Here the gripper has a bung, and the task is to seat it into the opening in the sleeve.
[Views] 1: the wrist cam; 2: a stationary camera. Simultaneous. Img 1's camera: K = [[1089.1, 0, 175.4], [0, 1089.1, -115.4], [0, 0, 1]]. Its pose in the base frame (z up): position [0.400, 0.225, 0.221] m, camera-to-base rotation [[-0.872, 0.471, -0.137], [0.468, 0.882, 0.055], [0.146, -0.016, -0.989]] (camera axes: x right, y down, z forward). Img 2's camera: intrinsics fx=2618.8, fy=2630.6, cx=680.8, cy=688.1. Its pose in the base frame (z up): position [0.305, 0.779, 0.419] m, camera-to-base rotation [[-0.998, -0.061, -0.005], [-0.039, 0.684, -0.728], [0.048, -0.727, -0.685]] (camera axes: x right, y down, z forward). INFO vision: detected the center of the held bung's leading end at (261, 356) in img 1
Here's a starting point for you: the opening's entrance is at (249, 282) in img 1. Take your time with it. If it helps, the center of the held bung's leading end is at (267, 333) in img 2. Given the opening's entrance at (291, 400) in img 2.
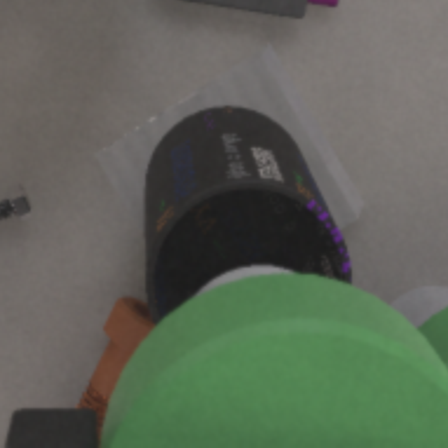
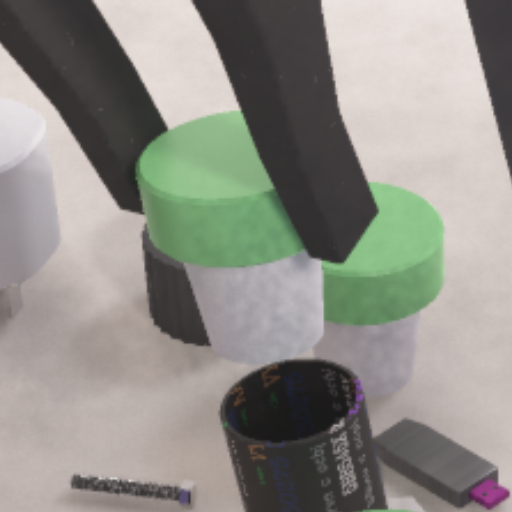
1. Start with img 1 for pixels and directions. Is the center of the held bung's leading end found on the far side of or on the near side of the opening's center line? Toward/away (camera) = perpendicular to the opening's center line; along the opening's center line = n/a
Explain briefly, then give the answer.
Img 1: leading end at (261, 356), opening at (249, 282)
Img 2: leading end at (267, 333), opening at (291, 400)
Let g be the gap along the axis, d the offset away from img 1's camera, and s the offset to the right in img 1
s ≈ -0.7 mm
In img 1 it looks 10.0 mm out along the axis: 0.4 g + 0.92 d = 10.0
In img 2 it looks 15.6 mm out along the axis: 0.81 g - 0.5 d - 0.3 s = 15.6
Solving: g = 20.3 mm, d = 2.1 mm
Final answer: far side

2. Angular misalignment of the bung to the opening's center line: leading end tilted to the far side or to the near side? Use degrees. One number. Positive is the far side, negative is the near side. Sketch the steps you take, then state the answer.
If it were straight, the bung would be seen about 27° from end-on
It's seen about 22° from end-on
Its back end leans 27 - 22 = 5° to the near side, so its leading end points to the far side
Final answer: 5

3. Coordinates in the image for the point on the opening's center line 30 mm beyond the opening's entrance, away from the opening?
(271, 376)

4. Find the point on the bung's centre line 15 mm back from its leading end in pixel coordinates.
(272, 403)

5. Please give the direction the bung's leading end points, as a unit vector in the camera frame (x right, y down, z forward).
[-0.02, 0.03, 1.00]

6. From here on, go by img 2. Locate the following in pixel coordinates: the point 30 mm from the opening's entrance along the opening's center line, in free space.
(265, 292)

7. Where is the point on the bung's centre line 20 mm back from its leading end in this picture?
(253, 255)

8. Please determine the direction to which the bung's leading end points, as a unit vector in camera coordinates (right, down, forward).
[0.06, 0.78, 0.63]

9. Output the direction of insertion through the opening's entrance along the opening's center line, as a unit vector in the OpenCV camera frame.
[0.09, 0.72, 0.68]

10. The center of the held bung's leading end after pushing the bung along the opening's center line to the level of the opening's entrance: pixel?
(284, 405)

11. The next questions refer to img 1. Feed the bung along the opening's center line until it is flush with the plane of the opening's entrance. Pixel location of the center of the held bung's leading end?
(247, 295)

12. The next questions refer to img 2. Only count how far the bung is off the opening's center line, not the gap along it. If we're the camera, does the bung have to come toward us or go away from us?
away from us

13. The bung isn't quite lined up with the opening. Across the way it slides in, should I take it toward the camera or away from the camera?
away

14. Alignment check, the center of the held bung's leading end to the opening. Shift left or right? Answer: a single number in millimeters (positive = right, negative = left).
1.7
